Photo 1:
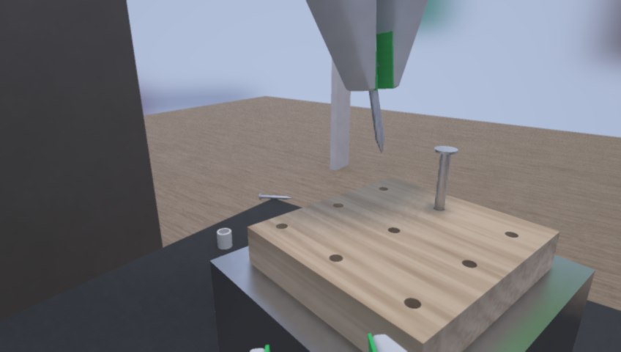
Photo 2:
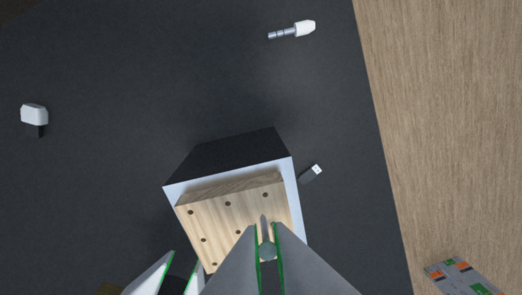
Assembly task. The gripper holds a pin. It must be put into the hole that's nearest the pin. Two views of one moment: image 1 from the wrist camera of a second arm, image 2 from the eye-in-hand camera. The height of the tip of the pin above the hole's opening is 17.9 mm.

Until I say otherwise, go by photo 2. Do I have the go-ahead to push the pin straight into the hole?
No. Tilt the pin's tail end 17.3° away from the camera, pivoting on its tip. Move the pin 3.8 mm right and 1.4 mm towards the camera. Then guide it straight in.
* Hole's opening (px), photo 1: (383, 188)
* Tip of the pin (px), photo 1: (381, 152)
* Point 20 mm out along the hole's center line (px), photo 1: (386, 145)
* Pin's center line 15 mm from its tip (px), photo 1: (377, 117)
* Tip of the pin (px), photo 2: (262, 214)
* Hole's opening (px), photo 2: (265, 194)
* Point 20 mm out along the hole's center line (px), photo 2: (268, 213)
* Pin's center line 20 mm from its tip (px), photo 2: (264, 230)
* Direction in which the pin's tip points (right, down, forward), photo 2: [-0.05, -0.06, 1.00]
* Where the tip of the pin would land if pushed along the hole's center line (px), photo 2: (260, 197)
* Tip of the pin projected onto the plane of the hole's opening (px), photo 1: (379, 191)

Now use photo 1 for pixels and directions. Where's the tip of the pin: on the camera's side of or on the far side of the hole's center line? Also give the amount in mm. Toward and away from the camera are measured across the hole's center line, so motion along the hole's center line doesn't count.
3.7 mm to the camera's side

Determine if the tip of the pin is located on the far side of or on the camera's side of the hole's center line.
Camera's side

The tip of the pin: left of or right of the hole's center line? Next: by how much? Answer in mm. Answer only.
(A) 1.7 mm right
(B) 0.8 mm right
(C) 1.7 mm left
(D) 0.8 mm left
C
